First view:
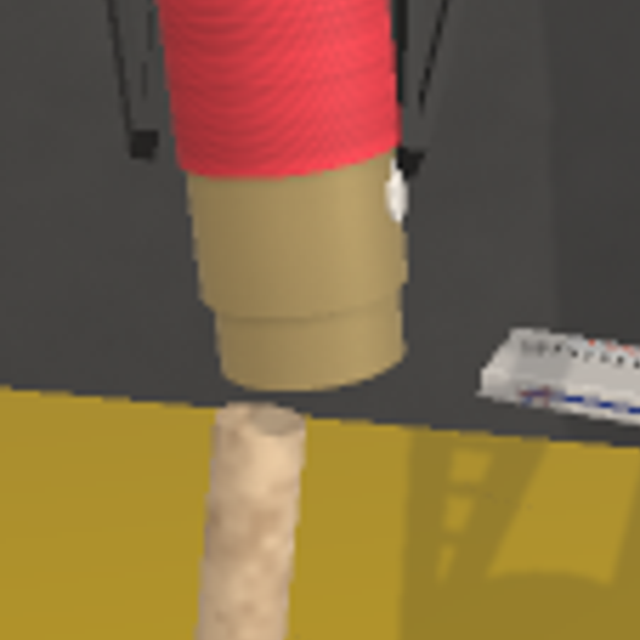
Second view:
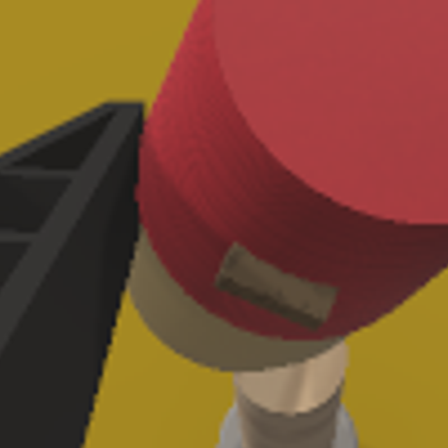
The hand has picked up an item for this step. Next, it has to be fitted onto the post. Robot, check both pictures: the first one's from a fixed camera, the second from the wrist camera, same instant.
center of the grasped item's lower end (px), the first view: (312, 360)
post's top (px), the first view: (260, 419)
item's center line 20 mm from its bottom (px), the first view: (295, 201)
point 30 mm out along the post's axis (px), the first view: (281, 186)
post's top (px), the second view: (288, 355)
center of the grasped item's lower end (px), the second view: (238, 257)
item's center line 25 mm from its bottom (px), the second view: (291, 187)
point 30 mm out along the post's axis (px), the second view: (289, 284)
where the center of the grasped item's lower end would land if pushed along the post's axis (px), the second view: (240, 283)
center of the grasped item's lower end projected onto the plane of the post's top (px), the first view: (304, 442)
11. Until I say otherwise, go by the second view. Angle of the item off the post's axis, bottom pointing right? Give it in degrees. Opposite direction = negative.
-12
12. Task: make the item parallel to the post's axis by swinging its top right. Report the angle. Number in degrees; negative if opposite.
-12
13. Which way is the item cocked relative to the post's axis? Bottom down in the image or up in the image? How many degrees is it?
1° up
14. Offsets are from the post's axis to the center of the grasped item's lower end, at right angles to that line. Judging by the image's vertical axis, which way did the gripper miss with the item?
Up
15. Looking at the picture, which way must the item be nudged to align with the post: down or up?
Down
